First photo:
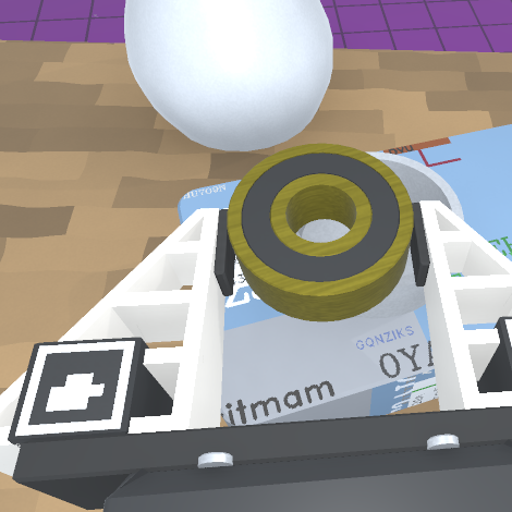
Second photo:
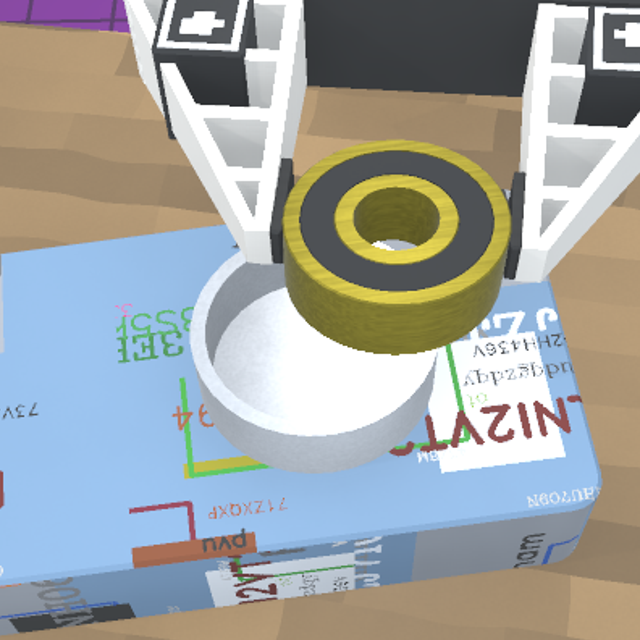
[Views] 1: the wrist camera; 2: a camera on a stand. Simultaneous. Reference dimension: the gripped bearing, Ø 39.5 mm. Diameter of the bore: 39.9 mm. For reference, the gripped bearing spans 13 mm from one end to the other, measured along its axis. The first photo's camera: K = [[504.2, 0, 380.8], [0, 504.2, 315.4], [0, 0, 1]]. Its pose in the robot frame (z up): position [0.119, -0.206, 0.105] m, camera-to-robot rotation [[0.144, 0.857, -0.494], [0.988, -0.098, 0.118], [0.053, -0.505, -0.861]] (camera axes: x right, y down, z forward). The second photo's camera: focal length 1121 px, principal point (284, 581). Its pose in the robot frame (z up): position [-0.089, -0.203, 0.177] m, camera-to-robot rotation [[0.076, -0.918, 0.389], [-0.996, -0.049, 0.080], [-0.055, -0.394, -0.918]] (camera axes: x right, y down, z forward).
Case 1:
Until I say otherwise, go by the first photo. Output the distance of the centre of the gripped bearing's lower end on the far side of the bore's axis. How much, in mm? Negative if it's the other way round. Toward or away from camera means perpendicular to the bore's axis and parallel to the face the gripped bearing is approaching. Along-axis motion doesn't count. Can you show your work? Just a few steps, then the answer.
The first photo: lower end at (324, 245), bore at (375, 214)
The second photo: lower end at (392, 270), bore at (314, 327)
Let g be the gap along the axis, d the offset away from the first photo's camera, and s the offset to the right in the first photo
s ≈ -12.4 mm
In the first photo it looks -7.9 mm out along the axis: 0.67 g + 0.74 d + 0.05 s = -7.9
In the second photo it looks 9.4 mm out along the axis: 0.59 g - 0.79 d + 0.18 s = 9.4
Solving: g = 3.0 mm, d = -12.5 mm
So: -12.5

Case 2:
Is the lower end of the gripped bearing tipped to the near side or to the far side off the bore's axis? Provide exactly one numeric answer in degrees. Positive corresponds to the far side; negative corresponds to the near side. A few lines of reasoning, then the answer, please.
If it were straight, the gripped bearing would be seen about 38° from end-on
It's seen about 33° from end-on
Its top leans 38 - 33 = 5° to the near side, so its lower end points to the far side
So: 5
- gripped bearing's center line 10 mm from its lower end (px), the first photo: (321, 220)
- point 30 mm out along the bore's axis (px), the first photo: (381, 113)
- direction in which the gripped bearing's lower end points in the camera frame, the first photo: [-0.05, 0.43, 0.90]
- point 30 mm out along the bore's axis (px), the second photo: (308, 212)
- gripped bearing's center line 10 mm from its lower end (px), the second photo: (395, 229)
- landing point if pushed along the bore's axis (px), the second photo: (392, 280)
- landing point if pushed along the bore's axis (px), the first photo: (324, 253)
